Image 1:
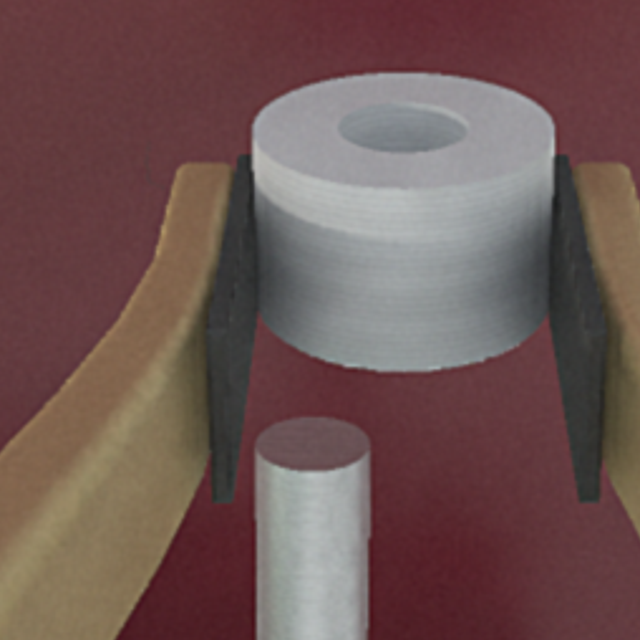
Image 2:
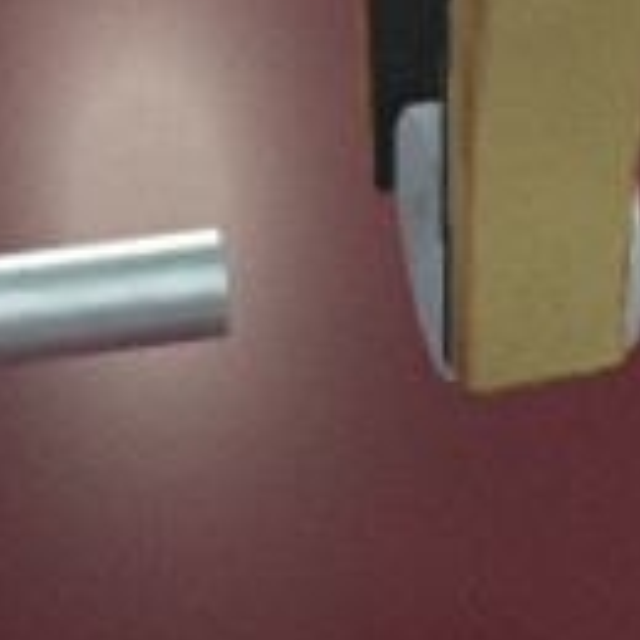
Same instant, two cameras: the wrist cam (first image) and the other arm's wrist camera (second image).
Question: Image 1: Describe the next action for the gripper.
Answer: Tilt the held collar's rear end 3.3° further from the camera, pivoting on its leading end. Shift the held collar 7.6 mm to the left and 7.1 mm further from the camera. Then push it straight on.
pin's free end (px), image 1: (312, 443)
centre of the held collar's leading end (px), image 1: (403, 300)
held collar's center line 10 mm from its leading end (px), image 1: (403, 188)
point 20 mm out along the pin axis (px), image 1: (313, 232)
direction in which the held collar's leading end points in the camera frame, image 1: [0.00, 0.94, 0.34]
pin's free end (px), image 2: (220, 282)
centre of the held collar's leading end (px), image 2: (426, 246)
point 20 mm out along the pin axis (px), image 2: (437, 254)
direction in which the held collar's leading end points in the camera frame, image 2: [-0.98, 0.18, 0.00]
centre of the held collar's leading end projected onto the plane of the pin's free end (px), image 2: (231, 271)
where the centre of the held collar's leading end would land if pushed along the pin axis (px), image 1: (399, 485)

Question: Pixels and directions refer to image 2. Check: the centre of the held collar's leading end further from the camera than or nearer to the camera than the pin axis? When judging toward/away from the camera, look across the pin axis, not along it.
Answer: nearer

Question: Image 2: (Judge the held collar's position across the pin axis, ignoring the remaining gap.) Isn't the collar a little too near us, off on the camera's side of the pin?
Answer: Yes
